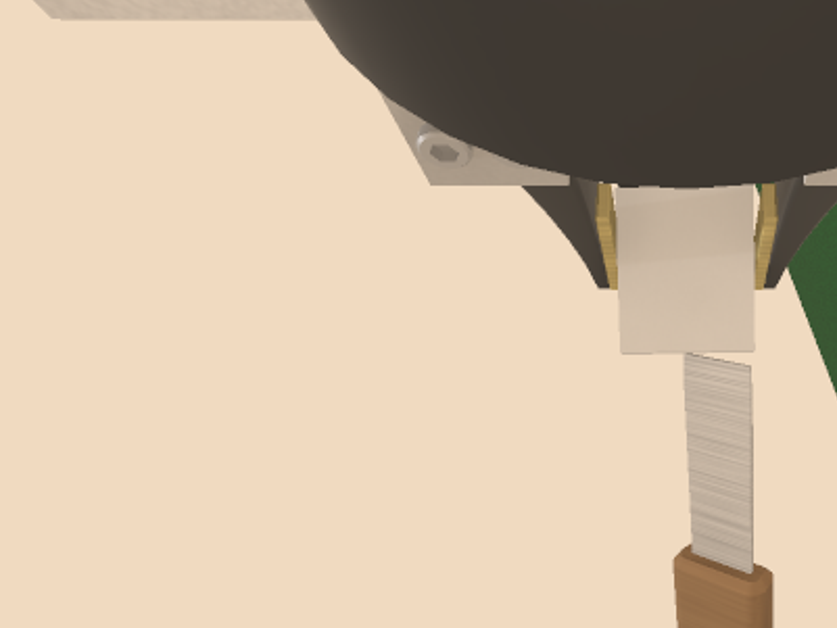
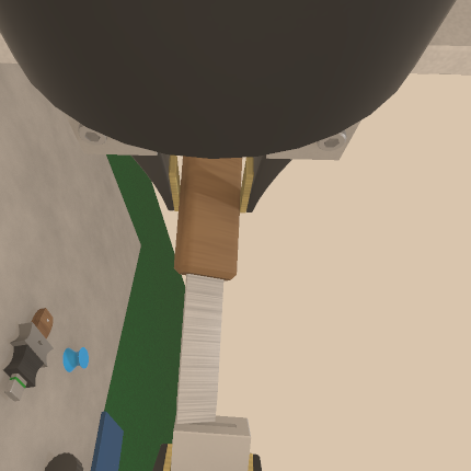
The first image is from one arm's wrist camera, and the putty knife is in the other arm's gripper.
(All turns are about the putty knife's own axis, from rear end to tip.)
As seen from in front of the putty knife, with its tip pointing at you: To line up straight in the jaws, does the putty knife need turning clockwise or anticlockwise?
Anticlockwise

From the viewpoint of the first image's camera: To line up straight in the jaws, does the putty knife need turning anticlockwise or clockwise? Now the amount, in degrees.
Anticlockwise, 31°

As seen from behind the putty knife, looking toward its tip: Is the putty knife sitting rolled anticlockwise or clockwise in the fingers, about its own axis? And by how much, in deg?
Anticlockwise, 31°
